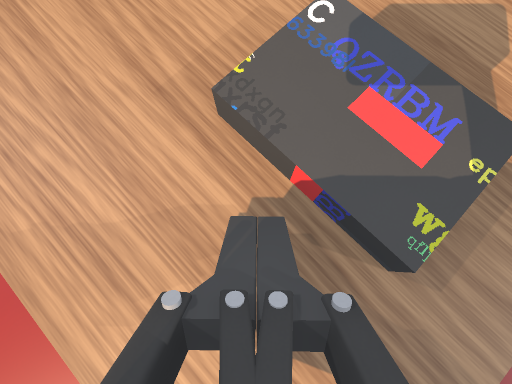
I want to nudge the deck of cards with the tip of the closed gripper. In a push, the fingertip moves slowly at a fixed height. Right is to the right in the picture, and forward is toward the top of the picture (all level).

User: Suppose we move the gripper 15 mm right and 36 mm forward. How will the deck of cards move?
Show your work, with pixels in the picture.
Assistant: The push goes from (257, 230) to (295, 140).
In the picture, it goes mostly up.
The center of mass is at (357, 123).
The push's line passes left of the center of mass.
Pushing up, left of the center of mass, turns it clockwise.
Answer: It slides, and turns clockwise by about 15° (seen from above).

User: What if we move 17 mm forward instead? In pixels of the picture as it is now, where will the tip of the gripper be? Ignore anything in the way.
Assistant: (257, 185)

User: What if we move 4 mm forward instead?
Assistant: (257, 220)

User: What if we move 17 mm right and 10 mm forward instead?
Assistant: (302, 203)

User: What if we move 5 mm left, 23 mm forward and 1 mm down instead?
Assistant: (243, 172)

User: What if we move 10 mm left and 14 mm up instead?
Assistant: (226, 225)
